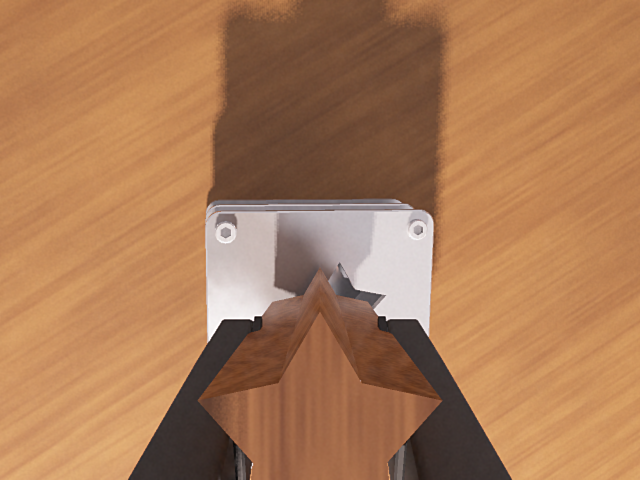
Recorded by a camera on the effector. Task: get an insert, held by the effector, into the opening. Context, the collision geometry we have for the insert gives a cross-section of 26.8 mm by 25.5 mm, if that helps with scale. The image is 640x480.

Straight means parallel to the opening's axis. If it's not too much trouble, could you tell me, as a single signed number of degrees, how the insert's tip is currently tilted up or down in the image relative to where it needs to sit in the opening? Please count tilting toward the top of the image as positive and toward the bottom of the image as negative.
-10°
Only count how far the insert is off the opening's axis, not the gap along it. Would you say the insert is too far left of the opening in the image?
Yes
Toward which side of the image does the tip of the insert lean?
Right
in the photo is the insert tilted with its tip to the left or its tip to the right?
right
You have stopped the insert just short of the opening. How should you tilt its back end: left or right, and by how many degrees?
Right, 10°
